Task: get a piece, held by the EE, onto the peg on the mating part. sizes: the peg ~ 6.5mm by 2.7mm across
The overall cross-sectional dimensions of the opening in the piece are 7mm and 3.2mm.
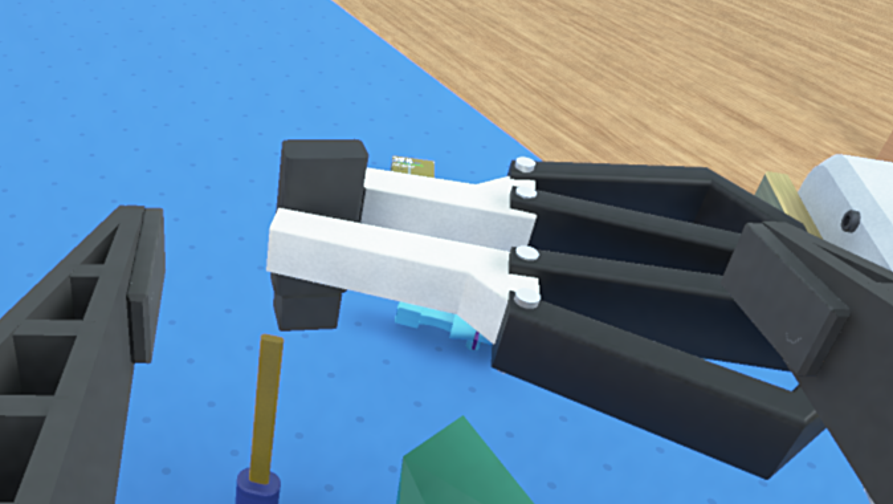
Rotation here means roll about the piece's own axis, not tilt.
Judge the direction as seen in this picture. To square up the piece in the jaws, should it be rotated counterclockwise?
No
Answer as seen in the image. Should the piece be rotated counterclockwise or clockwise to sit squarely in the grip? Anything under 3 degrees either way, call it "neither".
Clockwise
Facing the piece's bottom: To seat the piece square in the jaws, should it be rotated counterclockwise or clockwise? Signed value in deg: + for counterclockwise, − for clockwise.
22
